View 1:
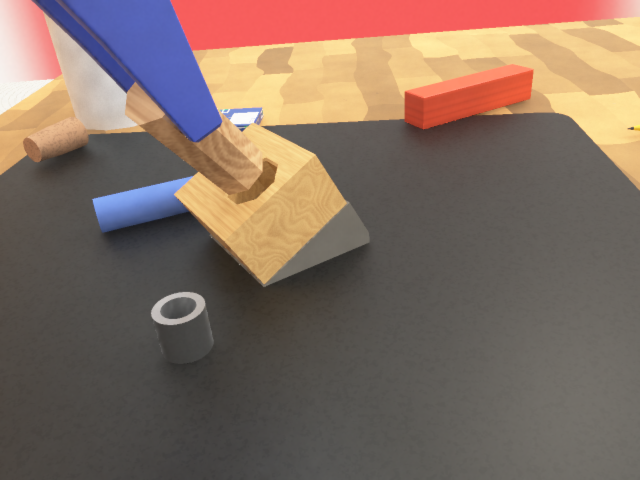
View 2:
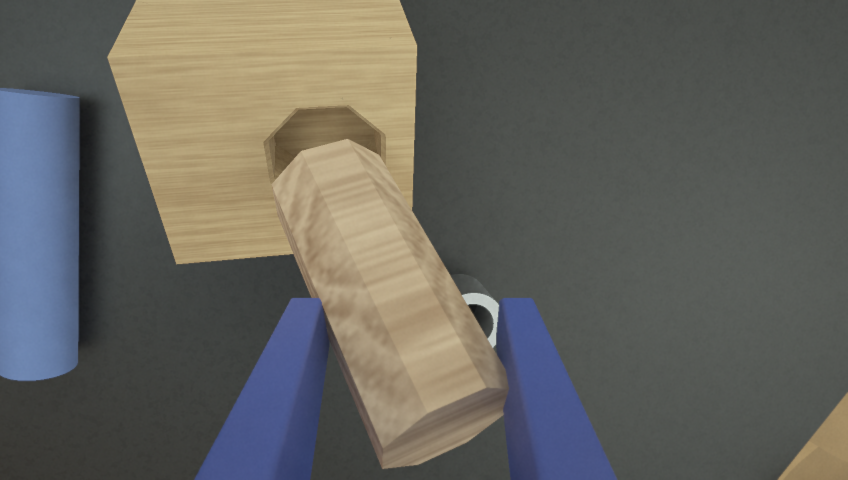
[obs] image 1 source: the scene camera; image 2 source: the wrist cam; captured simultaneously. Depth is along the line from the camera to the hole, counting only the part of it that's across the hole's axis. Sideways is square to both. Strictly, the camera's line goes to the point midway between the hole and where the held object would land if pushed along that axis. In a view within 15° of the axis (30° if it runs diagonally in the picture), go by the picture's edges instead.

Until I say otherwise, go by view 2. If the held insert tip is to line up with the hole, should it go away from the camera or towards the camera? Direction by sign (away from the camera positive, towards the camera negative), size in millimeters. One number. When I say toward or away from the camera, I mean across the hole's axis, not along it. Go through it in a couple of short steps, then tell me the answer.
View 2: tip at (328, 185), hole at (327, 159)
View 1: tip at (238, 168), hole at (250, 180)
Let g be the gap along the axis, d the offset away from view 2's camera, and s the offset to the right in view 2
s ≈ -0.3 mm
In view 2 it looks 5.5 mm out along the axis: 0.56 g + 0.83 d = 5.5
In view 1 it looks 7.3 mm out along the axis: 0.85 g - 0.09 d - 0.52 s = 7.3
Solving: g = 8.5 mm, d = 0.9 mm
=> -0.9

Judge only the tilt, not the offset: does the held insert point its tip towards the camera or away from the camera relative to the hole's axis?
towards

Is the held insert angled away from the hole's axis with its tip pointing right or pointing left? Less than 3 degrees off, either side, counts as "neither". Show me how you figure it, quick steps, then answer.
Tip at (328, 185)
50 mm back along its center line: (428, 386)
If it were straight, that would be at (345, 379)
The difference has a component of 85.0 px right
At about 6.21 px/mm, that's 85.0 / 6.21 = 13.7 mm
Its back end leans asin(13.7 / 50) = 16° that way, so its tip points left
=> left
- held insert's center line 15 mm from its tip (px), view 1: (219, 152)
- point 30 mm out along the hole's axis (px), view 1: (212, 131)
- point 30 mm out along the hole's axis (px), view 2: (335, 249)
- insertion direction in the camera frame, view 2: [-0.17, -0.66, 0.73]
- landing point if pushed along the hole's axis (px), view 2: (326, 162)
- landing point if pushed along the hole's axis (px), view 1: (249, 182)
